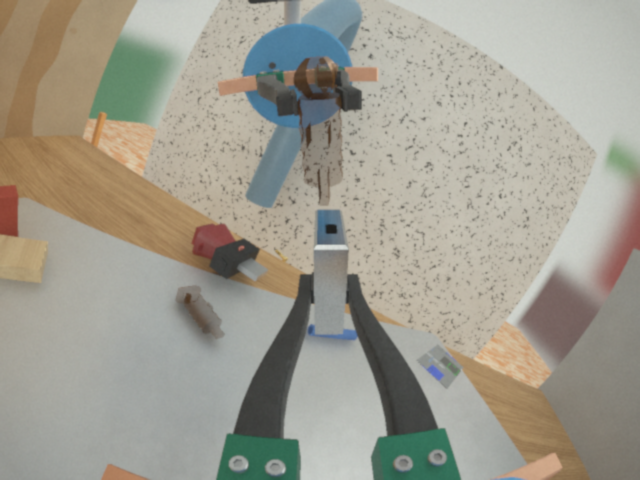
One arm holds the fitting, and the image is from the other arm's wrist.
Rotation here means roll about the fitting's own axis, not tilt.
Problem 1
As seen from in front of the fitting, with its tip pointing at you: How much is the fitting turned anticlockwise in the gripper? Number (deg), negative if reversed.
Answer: 16
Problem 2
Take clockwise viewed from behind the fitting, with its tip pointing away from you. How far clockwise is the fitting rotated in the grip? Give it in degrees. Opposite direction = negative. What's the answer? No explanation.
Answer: 16
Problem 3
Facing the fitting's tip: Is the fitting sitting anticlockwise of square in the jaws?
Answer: yes
